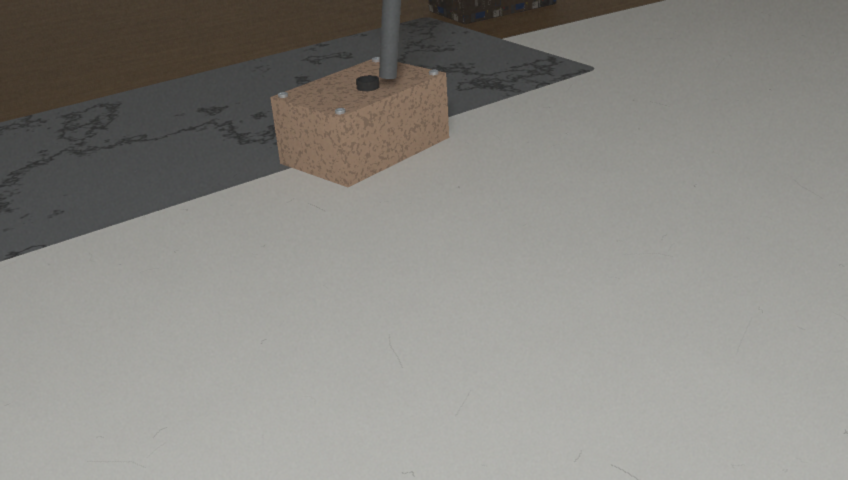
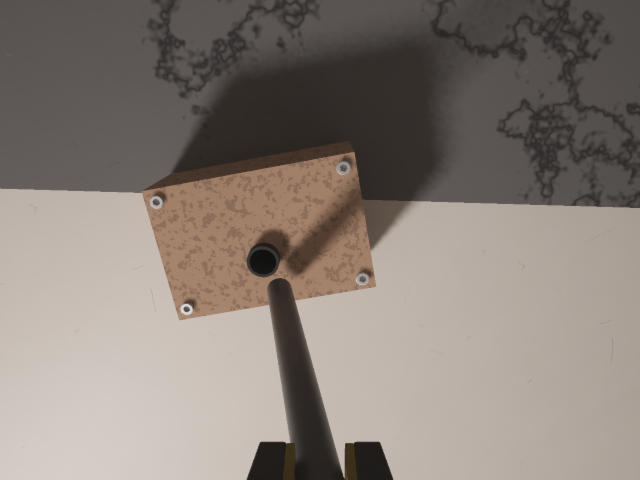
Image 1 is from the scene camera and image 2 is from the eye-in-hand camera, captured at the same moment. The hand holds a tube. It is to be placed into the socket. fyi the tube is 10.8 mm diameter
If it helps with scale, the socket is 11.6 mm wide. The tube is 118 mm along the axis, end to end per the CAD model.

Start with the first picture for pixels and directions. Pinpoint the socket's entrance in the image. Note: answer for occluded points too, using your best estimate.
(367, 78)

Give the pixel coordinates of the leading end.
(387, 76)

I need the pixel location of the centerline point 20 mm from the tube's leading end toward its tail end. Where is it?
(389, 43)

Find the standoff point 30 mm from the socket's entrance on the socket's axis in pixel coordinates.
(362, 30)

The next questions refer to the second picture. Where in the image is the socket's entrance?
(262, 262)

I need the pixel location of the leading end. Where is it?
(279, 289)

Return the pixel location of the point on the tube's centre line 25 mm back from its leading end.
(284, 314)

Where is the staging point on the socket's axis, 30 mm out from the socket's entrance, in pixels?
(254, 288)

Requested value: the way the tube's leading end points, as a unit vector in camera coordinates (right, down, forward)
[-0.16, -0.29, 0.94]

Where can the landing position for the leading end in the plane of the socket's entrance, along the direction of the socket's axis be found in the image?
(279, 287)

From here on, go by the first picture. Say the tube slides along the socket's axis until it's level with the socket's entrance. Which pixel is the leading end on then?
(388, 80)

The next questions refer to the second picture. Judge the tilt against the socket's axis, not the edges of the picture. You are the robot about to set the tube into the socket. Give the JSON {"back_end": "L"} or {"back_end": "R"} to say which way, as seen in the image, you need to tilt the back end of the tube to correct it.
{"back_end": "L"}

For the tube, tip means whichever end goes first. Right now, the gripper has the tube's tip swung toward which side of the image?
Left

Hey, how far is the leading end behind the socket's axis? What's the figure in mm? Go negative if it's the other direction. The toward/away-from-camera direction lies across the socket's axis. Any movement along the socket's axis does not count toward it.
9.7

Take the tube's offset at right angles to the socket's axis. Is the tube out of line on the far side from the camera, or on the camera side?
On the far side from the camera, 9.7 mm.
